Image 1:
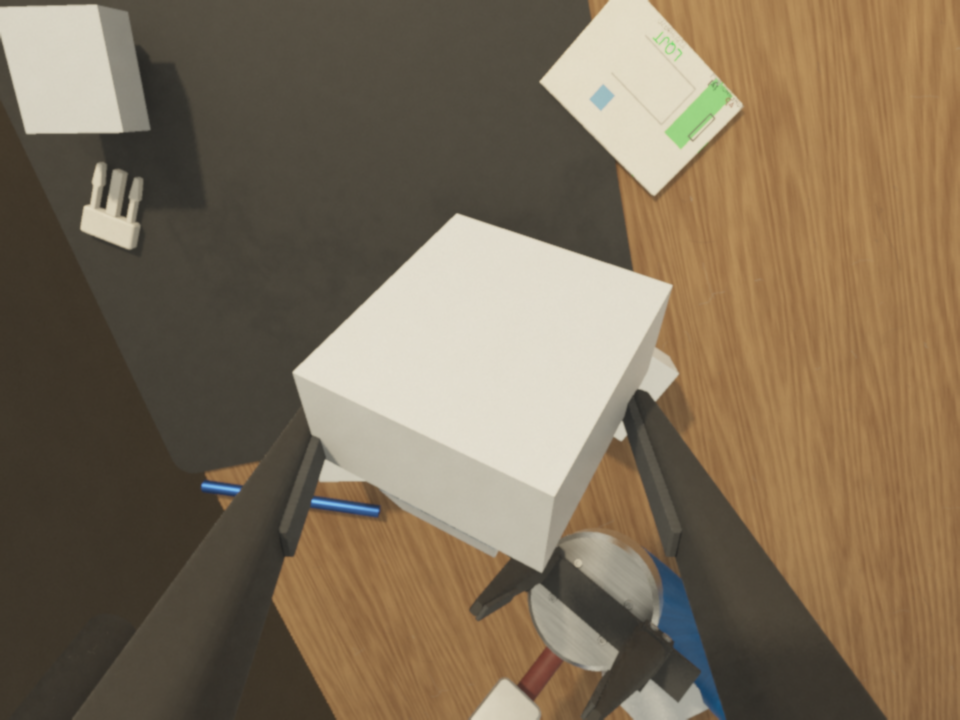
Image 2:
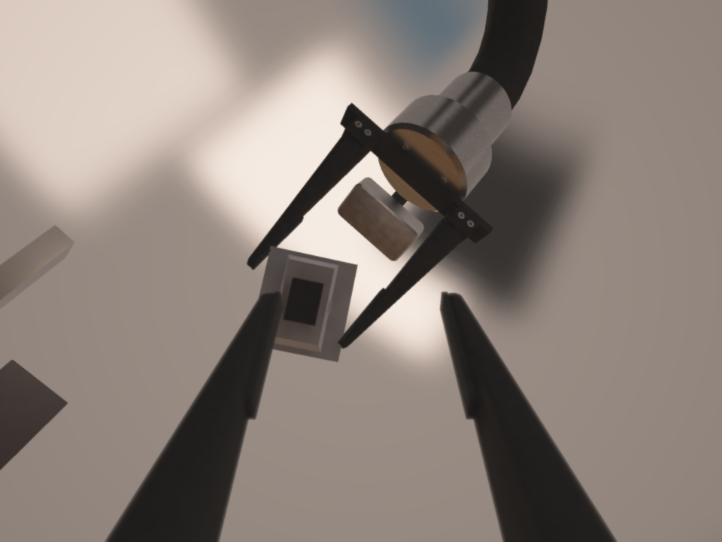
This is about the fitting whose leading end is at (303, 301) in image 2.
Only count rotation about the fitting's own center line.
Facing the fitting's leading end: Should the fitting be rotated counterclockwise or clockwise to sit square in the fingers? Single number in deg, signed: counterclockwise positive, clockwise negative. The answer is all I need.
-30

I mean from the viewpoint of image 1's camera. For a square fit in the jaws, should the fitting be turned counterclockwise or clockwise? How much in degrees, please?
Counterclockwise, 30°
